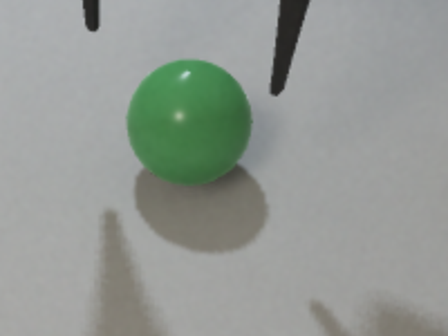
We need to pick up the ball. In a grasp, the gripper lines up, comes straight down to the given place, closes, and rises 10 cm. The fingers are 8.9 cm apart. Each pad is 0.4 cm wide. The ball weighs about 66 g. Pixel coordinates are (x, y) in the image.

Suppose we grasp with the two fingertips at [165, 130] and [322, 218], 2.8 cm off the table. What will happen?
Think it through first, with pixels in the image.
Way in: a finger hits the ball at [169, 77].
Answer: A finger hits the ball on the way in.
